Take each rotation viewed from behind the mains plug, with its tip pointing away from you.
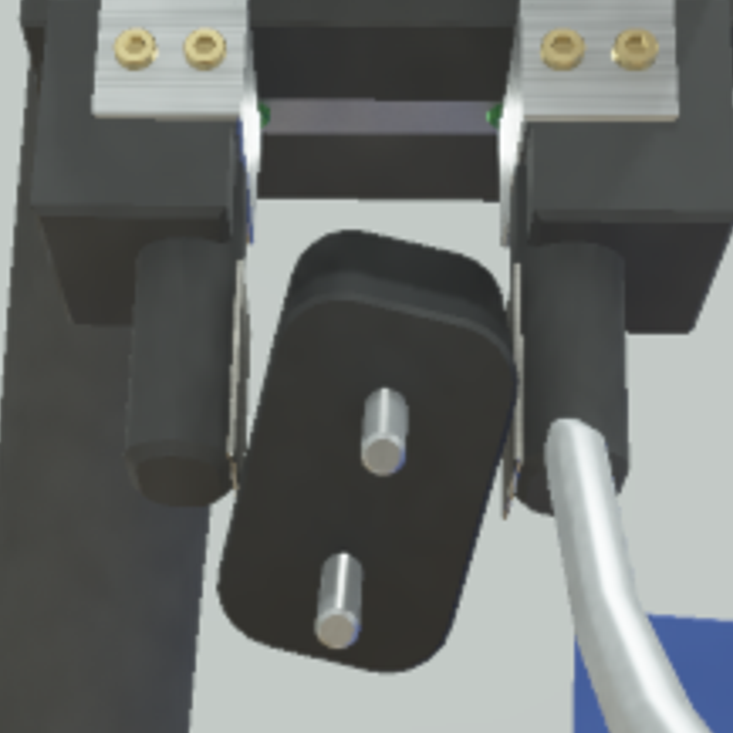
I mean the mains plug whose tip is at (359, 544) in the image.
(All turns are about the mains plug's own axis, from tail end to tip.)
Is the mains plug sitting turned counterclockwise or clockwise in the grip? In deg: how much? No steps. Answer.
Counterclockwise, 12.6 deg

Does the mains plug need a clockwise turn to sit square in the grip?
Yes
